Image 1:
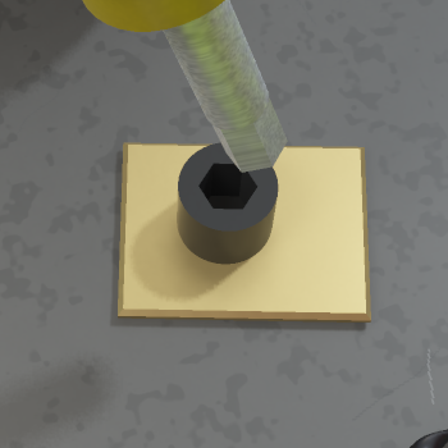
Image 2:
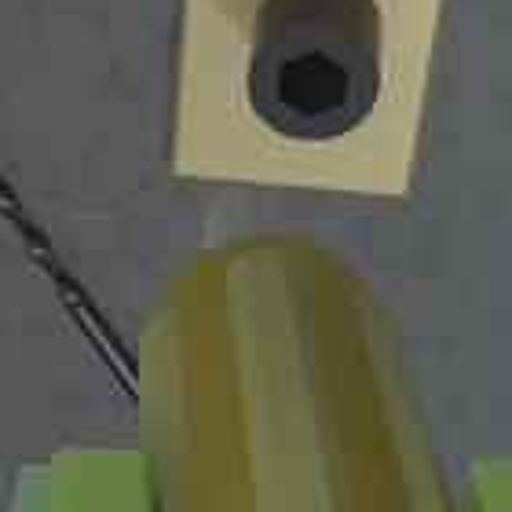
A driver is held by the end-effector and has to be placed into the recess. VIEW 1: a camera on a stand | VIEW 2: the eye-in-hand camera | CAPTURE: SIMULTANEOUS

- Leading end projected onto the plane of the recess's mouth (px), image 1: (247, 224)
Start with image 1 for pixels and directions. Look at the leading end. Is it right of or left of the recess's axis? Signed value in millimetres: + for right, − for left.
+3.4
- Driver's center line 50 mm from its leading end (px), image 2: (274, 412)
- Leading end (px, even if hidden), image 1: (257, 149)
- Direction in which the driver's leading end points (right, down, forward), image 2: [0.02, -0.52, 0.85]
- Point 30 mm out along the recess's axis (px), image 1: (239, 67)
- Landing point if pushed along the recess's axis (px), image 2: (254, 101)
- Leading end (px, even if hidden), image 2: (241, 217)
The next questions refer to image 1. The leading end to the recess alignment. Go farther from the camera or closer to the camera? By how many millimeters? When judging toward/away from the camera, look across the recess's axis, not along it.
Farther, 5.7 mm
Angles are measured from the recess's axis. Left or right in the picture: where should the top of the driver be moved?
Right
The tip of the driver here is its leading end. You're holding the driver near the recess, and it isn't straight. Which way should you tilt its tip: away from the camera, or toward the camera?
away
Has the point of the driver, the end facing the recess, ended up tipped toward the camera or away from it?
Toward the camera
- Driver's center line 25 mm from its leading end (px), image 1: (199, 23)
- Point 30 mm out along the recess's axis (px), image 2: (299, 256)
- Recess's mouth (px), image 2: (312, 84)
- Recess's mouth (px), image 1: (228, 186)
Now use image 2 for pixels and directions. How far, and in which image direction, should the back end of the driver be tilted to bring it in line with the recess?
5° to the left
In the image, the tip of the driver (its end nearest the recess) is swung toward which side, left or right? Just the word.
left
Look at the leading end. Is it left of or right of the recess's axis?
Left
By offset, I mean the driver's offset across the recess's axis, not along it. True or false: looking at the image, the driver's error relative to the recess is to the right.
False
